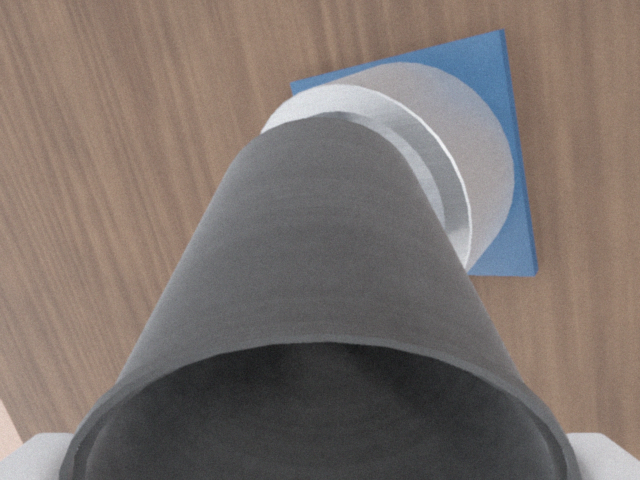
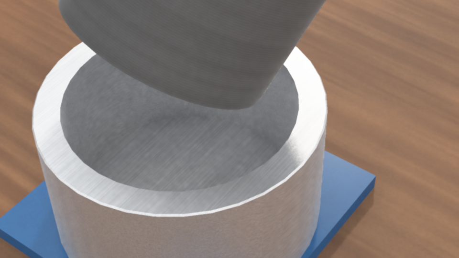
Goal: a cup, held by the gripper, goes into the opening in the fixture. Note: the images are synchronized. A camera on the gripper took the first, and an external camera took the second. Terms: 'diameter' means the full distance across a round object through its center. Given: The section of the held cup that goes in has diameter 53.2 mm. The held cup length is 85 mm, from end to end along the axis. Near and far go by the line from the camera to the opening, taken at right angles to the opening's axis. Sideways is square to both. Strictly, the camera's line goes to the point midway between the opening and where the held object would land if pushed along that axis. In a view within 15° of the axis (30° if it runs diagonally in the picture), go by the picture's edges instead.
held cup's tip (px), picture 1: (320, 215)
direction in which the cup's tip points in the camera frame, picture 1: [0.00, -0.52, 0.86]
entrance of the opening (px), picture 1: (348, 213)
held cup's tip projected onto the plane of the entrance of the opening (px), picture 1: (348, 196)
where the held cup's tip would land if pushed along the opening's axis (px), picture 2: (168, 89)
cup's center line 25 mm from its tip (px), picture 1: (320, 268)
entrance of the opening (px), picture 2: (179, 101)

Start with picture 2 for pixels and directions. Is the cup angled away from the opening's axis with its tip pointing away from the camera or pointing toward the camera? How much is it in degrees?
15° toward

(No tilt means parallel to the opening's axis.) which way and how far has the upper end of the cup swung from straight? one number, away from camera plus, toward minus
+15°

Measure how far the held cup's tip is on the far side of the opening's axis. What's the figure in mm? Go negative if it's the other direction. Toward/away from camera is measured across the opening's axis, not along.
4.7

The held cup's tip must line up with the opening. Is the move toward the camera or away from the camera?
toward
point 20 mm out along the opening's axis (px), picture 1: (308, 241)
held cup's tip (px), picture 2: (163, 43)
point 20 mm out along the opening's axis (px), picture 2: (174, 38)
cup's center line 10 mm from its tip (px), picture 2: (181, 7)

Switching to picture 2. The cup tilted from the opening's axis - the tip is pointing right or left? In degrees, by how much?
30° left

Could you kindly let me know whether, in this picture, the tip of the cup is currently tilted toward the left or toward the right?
The tip is tilted toward the left.
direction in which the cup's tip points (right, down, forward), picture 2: [-0.46, 0.80, 0.40]
